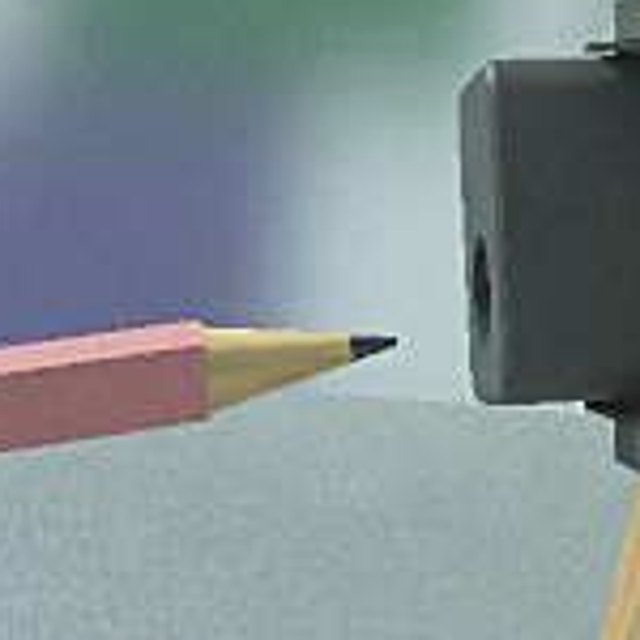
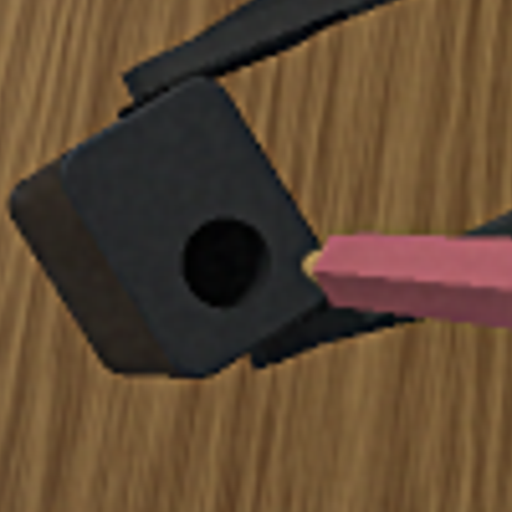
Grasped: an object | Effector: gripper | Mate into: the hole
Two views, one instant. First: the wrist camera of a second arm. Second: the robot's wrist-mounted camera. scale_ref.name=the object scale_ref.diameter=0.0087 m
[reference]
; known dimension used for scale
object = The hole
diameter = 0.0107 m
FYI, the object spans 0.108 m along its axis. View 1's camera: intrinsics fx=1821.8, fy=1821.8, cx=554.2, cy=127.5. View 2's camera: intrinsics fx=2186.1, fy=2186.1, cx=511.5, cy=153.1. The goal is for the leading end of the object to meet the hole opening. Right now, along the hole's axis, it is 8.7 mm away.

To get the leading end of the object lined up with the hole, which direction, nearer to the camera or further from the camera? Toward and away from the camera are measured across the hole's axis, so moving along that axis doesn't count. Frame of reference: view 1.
further
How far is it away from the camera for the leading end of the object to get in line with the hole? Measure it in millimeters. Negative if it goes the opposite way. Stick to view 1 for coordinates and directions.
+5.7
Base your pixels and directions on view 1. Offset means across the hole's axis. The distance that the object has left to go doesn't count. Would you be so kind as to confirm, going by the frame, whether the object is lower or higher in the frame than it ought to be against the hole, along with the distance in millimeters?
Lower, 4.0 mm
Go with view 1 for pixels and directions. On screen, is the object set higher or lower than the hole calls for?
lower
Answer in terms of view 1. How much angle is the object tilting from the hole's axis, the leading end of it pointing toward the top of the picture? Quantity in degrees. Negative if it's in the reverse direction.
+5.4
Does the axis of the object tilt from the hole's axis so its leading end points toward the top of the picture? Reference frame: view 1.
yes
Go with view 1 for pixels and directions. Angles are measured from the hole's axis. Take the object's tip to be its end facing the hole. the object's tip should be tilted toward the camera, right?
yes
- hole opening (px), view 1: (481, 292)
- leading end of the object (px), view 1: (396, 341)
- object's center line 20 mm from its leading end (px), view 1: (167, 375)
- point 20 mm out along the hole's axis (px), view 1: (263, 302)
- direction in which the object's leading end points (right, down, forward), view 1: [0.97, -0.12, 0.22]
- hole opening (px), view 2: (226, 263)
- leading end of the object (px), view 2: (302, 265)
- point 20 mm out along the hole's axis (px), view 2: (264, 255)
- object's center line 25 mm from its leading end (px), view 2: (377, 271)
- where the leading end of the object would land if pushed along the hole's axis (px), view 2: (284, 268)
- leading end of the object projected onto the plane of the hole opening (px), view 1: (493, 336)
